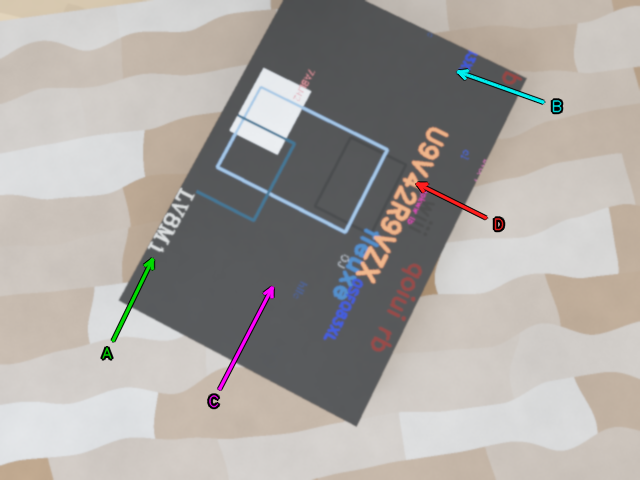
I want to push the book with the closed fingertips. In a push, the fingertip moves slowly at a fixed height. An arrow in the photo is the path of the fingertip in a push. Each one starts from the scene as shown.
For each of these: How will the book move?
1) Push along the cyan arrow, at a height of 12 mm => It slides, and turns counterclockwise by about 15° (seen from above).
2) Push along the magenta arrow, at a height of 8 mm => It slides along with almost no turn.
